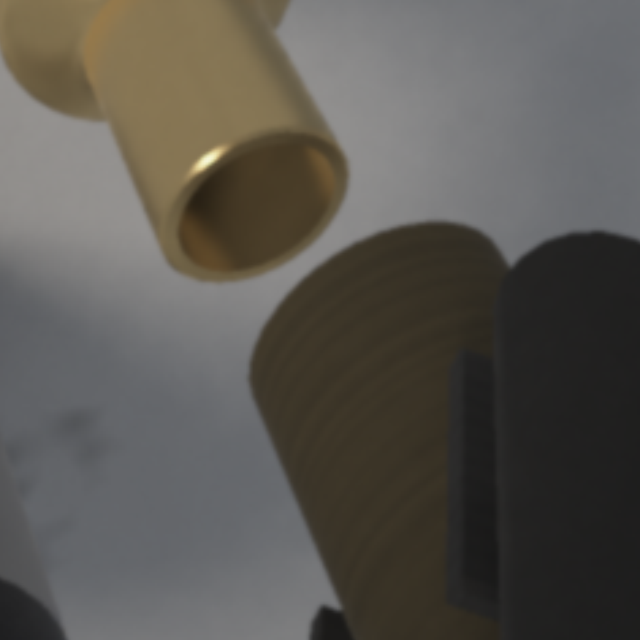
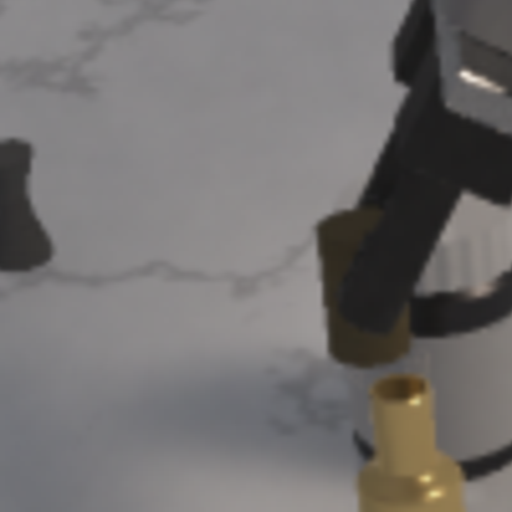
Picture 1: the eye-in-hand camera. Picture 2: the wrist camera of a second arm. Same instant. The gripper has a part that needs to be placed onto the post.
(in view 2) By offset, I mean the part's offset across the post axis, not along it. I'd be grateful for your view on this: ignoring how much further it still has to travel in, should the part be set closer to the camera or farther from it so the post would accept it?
closer
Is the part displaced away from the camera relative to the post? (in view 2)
Yes
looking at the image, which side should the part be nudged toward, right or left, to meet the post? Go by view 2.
right
